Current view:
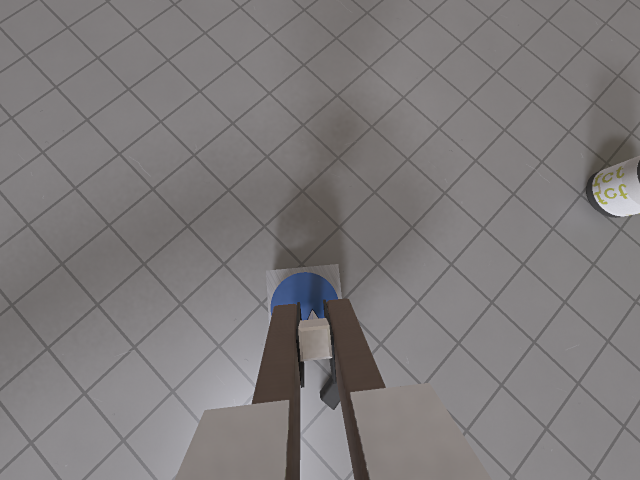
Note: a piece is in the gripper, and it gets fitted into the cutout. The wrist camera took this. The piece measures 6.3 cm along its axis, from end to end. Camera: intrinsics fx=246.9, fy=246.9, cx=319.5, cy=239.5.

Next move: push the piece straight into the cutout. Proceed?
Yes. It's lined up and straight, so slide it straight in.

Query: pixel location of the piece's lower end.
(313, 317)

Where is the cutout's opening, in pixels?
(312, 317)

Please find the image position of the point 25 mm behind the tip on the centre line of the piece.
(313, 324)

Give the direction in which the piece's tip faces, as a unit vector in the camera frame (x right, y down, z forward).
[-0.04, 0.17, 0.99]

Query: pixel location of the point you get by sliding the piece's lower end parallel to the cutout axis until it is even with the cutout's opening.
(312, 317)

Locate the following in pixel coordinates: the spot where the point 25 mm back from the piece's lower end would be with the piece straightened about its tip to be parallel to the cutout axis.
(313, 324)
